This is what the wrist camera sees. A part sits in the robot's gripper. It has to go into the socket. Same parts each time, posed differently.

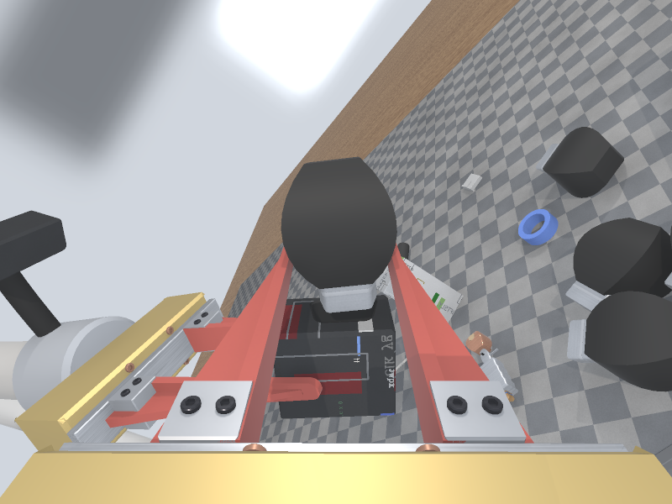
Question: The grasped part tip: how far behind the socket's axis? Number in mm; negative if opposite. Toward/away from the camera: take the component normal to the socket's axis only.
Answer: -0.7
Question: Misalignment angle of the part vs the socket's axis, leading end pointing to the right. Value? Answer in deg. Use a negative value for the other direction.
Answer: 3
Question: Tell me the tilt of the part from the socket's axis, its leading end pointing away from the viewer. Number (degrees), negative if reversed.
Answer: -7
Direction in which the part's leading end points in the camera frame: [0.11, 0.96, 0.25]
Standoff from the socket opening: 3.2 mm

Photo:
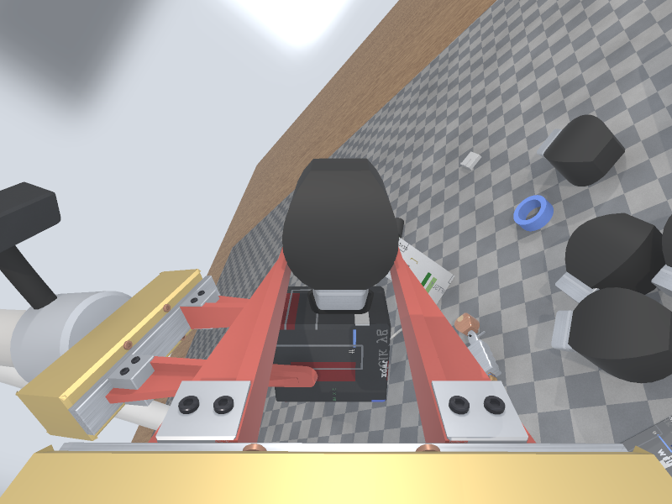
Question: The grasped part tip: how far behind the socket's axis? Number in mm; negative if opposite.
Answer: 0.0
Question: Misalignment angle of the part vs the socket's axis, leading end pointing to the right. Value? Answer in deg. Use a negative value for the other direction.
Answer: 0
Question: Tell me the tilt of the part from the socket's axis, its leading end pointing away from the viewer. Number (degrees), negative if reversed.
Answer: 0
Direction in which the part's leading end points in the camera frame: [0.01, 0.89, 0.45]
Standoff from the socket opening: 0.1 mm

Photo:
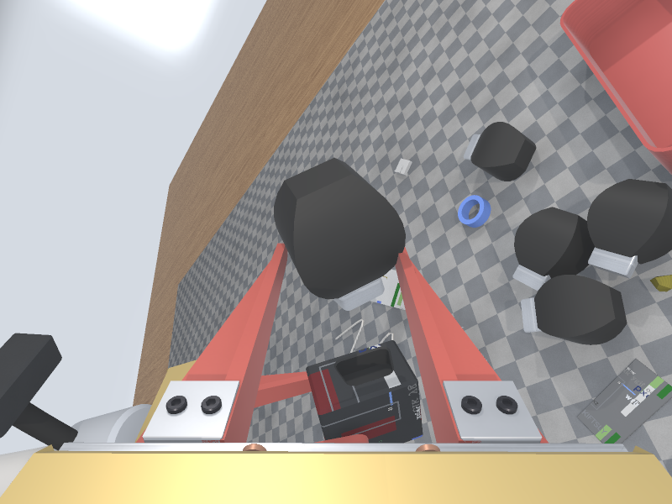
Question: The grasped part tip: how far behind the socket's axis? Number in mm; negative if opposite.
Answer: 0.8
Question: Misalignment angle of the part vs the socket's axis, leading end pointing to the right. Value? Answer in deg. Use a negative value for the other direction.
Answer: 8
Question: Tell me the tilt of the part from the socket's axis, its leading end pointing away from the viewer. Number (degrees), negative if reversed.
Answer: 8
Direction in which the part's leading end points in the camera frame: [0.29, 0.75, 0.60]
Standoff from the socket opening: 49.1 mm

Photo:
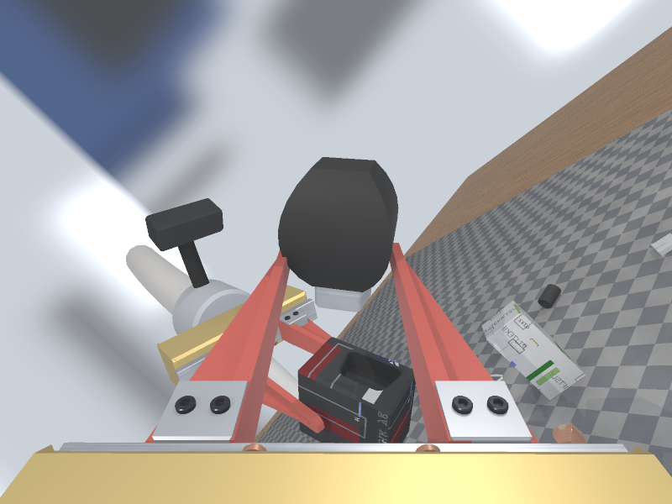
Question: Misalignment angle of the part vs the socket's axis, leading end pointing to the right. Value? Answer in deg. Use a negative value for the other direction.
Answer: 0
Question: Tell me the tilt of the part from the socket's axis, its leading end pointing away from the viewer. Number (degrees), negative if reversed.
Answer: 0
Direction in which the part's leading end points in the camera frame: [-0.02, 0.90, 0.44]
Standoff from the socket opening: 43.0 mm

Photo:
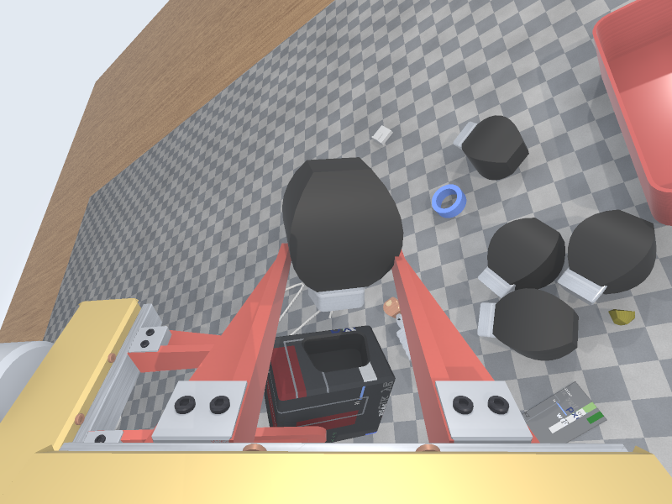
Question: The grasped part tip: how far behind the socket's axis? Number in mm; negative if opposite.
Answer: 14.9
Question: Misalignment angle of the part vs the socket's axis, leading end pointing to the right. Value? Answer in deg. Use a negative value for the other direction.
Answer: 9
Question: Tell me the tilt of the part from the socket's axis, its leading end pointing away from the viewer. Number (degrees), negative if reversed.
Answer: -8
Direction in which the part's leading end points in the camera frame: [0.01, 0.89, 0.45]
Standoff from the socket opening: 18.4 mm

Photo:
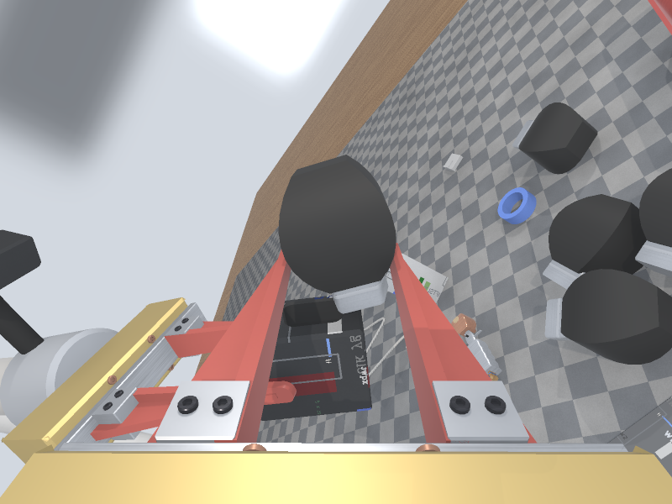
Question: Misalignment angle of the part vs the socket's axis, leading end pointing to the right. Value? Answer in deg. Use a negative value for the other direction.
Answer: 10
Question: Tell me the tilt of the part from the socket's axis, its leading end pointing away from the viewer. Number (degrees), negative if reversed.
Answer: -5
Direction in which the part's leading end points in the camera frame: [0.29, 0.90, 0.33]
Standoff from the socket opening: 2.9 mm

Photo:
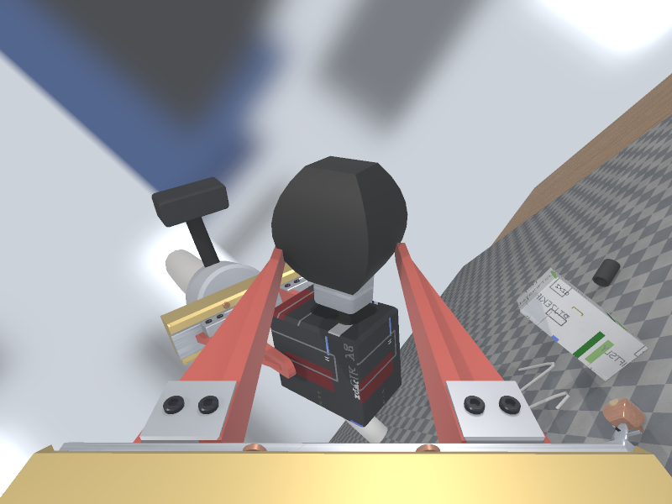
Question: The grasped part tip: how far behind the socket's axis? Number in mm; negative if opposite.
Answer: 3.3
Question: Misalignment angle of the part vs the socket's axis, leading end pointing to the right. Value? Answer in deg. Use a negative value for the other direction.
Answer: -6
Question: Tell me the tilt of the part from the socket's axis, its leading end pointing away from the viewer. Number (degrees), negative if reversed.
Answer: 5
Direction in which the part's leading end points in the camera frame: [0.00, 0.89, 0.45]
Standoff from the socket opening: 2.7 mm

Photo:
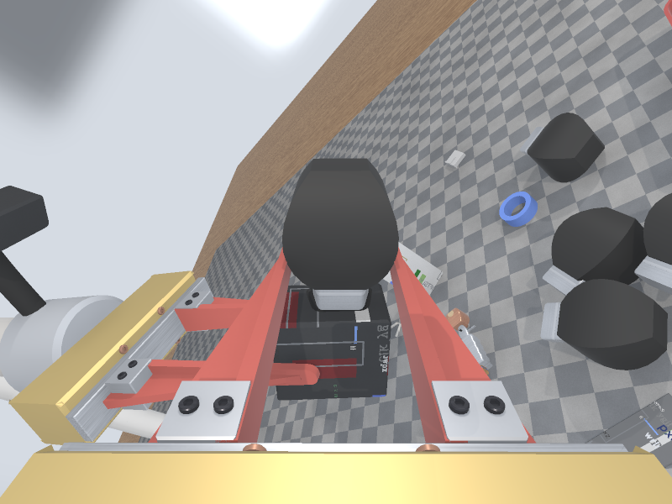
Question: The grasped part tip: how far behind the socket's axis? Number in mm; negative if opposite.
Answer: -2.3
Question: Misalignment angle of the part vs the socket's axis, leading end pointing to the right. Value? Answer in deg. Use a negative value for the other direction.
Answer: 0
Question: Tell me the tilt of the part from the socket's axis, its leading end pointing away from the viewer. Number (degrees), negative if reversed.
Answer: 0
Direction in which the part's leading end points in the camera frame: [0.01, 0.89, 0.45]
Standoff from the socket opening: 0.1 mm
